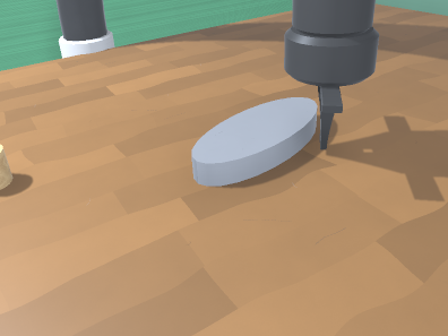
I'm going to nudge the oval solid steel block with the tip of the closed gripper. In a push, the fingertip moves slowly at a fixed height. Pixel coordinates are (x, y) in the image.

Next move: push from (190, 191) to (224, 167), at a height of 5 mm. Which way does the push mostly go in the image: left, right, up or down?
right

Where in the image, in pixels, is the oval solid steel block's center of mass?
(259, 136)

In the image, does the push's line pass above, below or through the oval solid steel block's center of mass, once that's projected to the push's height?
Through it

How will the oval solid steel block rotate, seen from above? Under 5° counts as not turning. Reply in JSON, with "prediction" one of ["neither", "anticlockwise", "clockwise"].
{"prediction": "neither"}
